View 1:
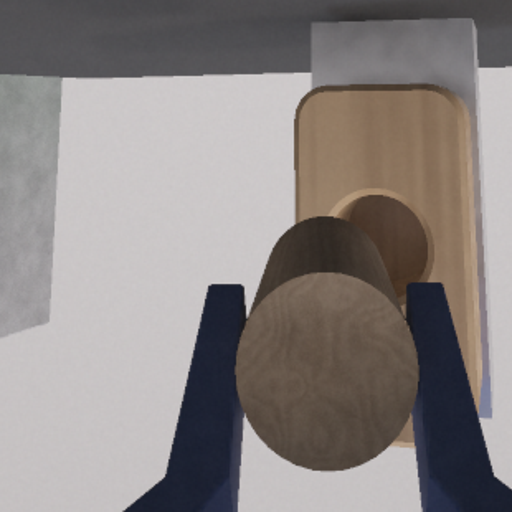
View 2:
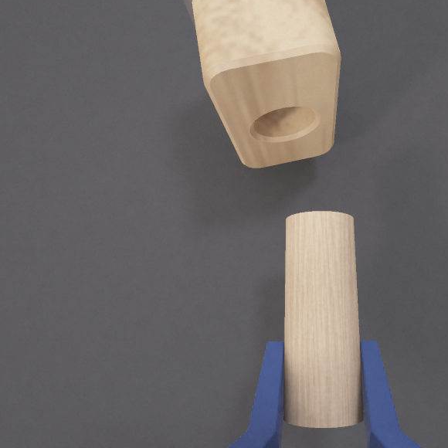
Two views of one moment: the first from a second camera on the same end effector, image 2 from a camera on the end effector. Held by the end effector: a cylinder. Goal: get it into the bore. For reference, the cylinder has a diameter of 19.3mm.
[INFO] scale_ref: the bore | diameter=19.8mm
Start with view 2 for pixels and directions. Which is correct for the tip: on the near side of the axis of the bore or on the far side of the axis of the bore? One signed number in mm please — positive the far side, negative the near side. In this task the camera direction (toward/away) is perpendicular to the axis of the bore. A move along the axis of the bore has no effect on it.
-0.1
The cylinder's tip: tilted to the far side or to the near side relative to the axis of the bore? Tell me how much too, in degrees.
Far side, 1 degree
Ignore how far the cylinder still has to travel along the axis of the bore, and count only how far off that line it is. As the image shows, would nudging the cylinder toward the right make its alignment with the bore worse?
Yes
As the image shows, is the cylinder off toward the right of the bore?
Yes
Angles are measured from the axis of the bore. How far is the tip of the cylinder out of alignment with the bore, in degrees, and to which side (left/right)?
12 degrees, right
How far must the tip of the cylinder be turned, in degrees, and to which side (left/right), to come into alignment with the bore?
12 degrees, left
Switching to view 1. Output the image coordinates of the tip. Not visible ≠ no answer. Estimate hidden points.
(325,279)
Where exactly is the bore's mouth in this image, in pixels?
(376,248)
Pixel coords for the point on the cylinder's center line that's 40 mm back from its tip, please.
(326,346)
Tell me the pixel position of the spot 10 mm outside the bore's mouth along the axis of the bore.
(368,256)
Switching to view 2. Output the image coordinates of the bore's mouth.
(285,125)
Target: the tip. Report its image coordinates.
(319,219)
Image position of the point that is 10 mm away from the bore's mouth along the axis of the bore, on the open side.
(291,154)
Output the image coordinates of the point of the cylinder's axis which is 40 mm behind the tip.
(322,376)
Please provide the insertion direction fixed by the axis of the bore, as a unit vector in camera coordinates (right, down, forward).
[-0.21, -0.91, 0.35]
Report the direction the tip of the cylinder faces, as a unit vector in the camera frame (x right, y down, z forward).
[-0.01, -0.93, 0.36]
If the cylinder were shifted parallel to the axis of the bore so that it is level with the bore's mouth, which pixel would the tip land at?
(297,123)
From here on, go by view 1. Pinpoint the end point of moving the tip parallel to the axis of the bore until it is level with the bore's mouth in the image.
(357,249)
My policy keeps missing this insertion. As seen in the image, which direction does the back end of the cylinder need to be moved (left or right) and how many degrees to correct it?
Left, 12 degrees
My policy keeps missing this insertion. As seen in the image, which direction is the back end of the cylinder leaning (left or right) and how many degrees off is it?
Right, 12 degrees
